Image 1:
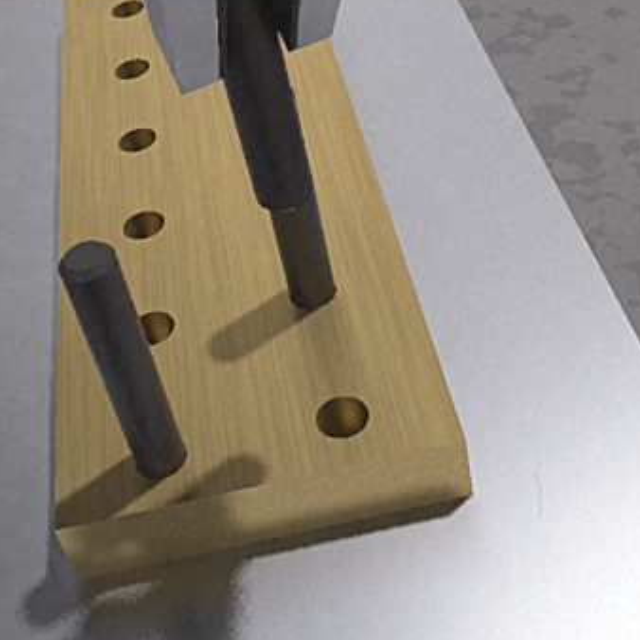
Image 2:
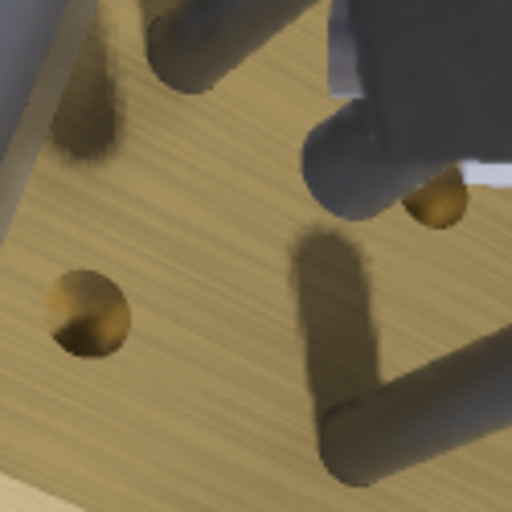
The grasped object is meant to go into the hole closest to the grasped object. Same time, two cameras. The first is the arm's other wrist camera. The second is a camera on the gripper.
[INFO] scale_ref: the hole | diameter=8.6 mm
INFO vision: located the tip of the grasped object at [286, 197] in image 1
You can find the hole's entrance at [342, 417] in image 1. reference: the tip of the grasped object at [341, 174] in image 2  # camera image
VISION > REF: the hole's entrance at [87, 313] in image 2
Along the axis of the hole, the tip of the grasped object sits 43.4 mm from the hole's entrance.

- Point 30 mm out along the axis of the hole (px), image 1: [310, 279]
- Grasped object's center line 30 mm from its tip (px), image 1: [239, 13]
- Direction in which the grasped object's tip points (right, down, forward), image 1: [0.22, 0.76, 0.61]
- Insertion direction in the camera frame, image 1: [0.21, 0.77, 0.60]
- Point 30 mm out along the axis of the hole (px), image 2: [231, 217]
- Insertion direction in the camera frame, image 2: [-0.54, 0.26, 0.80]
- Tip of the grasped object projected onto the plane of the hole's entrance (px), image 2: [116, 319]
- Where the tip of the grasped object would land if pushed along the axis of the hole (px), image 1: [334, 405]

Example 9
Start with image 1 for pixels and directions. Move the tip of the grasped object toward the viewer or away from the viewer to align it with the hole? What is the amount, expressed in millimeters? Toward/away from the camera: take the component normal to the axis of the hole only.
Toward, 2.8 mm

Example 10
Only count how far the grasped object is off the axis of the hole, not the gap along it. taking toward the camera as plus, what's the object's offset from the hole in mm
-2.8 mm

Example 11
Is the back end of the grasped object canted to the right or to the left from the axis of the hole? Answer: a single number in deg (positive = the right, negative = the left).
-1
